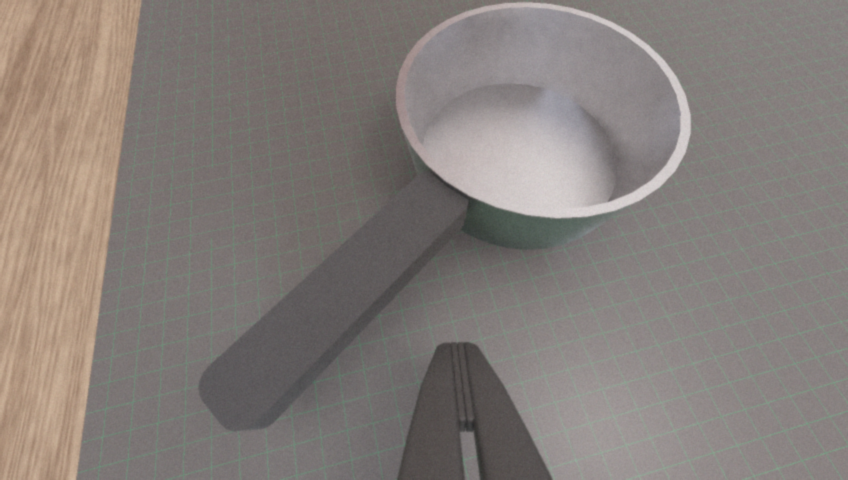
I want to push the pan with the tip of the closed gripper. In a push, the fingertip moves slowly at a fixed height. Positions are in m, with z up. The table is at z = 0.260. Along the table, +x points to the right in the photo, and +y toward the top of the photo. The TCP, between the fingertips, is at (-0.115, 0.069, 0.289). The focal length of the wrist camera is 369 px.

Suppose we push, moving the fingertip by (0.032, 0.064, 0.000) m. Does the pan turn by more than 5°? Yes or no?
Yes

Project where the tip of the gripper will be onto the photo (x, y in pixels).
(532, 180)

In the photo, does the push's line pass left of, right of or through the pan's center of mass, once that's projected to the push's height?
Right of it

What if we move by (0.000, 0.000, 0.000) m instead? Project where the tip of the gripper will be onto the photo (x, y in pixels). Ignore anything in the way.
(456, 348)
